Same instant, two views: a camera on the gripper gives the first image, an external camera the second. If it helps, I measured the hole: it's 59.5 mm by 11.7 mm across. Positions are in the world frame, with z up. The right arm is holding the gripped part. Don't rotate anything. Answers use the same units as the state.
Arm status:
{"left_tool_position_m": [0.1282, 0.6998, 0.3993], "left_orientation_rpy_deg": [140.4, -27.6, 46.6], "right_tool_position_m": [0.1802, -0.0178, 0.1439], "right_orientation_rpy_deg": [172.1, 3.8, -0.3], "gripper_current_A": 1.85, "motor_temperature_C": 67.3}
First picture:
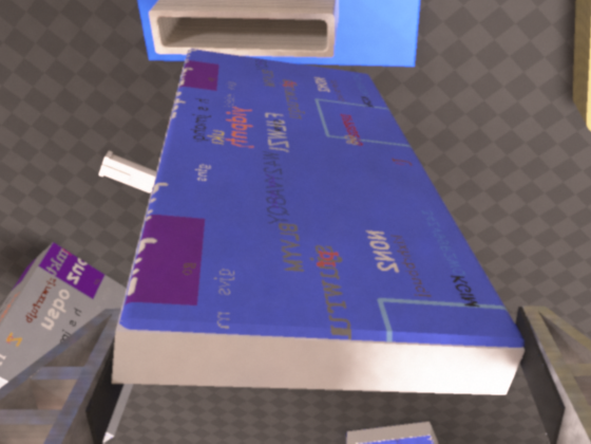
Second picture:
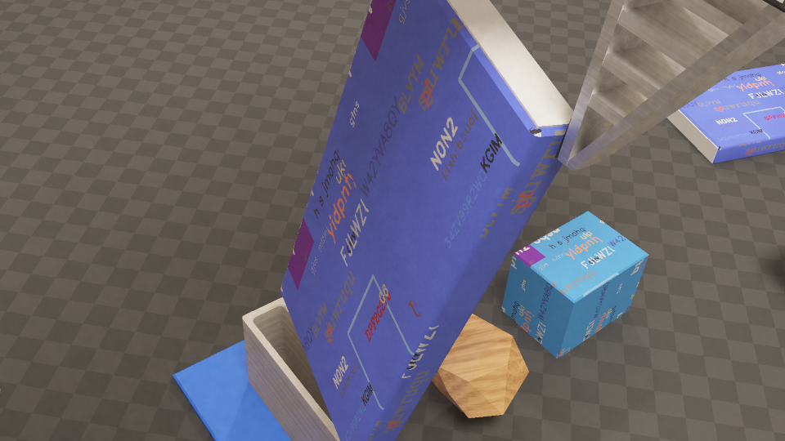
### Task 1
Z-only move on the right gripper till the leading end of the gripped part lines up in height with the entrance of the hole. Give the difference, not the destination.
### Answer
[0.0000, 0.0000, -0.0208]
